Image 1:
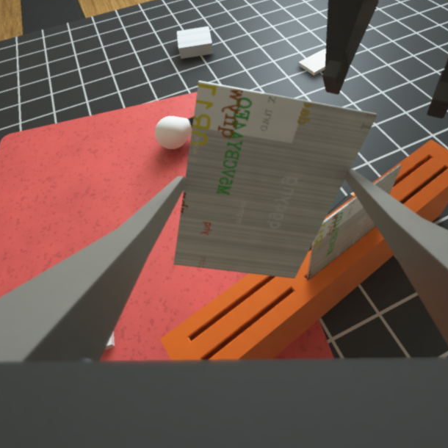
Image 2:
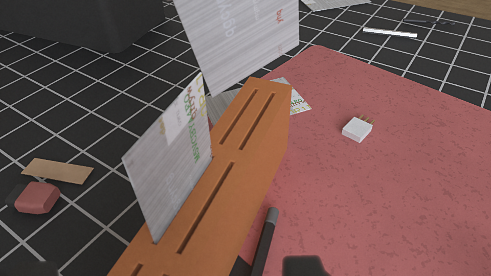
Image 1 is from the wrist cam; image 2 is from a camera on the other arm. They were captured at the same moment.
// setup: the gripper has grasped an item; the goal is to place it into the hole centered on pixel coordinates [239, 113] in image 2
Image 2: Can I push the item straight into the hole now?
Not yet. Tilt the item's top 8° right and 18° away from the camera, pivoting on its tip. Turn it 36° counterclockwise, as seen from its top. Shift the item 10 mm left and 8 mm away from the camera. Then push it straight in.
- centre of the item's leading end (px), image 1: (235,271)
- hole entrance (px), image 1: (249,323)
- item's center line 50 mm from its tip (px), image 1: (262,188)
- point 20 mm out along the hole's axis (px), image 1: (247,309)
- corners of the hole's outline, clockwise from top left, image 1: (201,358), (290,287), (293,291), (204,362)
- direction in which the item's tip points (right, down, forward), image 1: [-0.20, 0.77, 0.61]
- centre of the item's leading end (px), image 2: (256,70)
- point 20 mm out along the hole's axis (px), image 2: (238,85)
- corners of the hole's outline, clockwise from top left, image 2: (254,88), (257,89), (222,143), (218,142)
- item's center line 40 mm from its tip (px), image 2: (244,8)
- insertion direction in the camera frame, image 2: [0.02, 0.73, 0.69]
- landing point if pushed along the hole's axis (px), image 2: (256,121)
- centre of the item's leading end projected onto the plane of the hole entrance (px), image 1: (241,299)
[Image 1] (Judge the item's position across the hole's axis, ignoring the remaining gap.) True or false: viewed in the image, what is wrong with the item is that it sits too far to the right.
False
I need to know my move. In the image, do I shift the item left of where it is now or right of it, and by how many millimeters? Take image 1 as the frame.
Right of it, 2 mm
